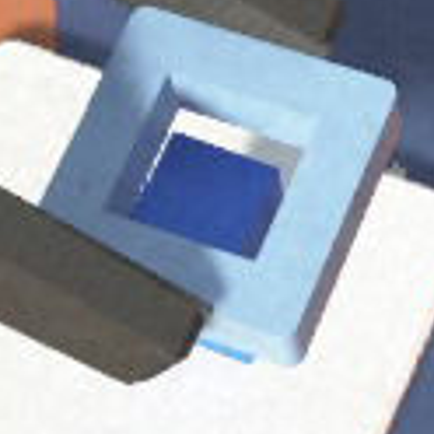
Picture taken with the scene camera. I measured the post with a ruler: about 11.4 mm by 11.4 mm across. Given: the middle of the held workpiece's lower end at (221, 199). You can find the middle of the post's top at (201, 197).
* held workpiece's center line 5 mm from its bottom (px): (214, 176)
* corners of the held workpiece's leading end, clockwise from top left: (149, 41), (405, 121), (299, 372), (32, 279)
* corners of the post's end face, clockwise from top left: (173, 129), (278, 168), (230, 267), (123, 226)
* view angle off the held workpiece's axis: 27°
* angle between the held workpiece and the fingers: 61°
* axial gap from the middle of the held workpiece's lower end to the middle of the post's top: 3 mm
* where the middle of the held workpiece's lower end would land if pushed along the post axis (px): (224, 214)
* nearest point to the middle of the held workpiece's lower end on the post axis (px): (198, 182)
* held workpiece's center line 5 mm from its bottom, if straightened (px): (216, 176)
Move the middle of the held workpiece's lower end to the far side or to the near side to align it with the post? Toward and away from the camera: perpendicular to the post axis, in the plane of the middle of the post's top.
far side
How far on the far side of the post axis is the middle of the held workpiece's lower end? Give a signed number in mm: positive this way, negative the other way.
-2
